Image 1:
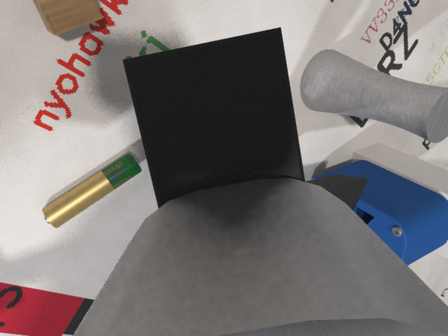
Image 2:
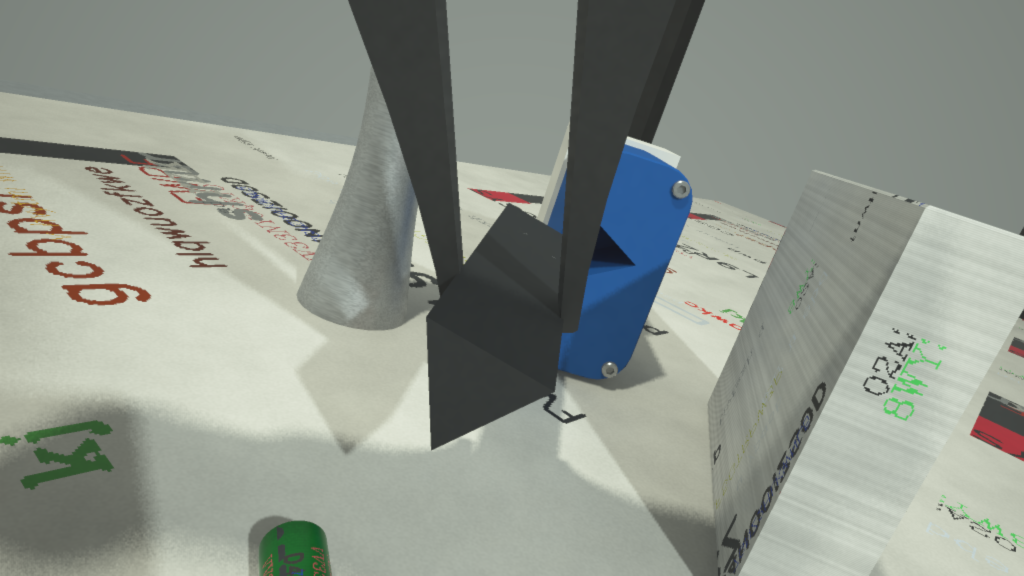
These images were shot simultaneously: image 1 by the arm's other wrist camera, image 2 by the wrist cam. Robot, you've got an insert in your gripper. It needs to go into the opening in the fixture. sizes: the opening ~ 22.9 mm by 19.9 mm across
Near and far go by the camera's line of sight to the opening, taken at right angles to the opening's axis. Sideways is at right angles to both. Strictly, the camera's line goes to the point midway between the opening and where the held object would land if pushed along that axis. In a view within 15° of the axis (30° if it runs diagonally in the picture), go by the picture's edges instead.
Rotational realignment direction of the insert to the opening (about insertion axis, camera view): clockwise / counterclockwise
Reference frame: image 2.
clockwise

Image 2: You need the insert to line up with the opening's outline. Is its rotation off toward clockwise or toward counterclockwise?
It's off toward counterclockwise.

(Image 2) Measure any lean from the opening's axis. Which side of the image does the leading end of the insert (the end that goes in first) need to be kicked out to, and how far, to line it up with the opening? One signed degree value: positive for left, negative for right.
6°

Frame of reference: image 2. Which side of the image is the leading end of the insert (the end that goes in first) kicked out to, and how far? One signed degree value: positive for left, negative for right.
-6°

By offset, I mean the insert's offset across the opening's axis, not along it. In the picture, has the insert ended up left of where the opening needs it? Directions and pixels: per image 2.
Yes

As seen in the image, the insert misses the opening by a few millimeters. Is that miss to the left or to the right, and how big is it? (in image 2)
To the left, 20.2 mm

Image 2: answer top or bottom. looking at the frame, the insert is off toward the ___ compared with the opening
top

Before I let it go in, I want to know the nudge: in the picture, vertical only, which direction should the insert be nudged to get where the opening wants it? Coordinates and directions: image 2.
Down

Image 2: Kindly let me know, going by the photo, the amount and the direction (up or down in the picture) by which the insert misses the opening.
Up, 5.5 mm
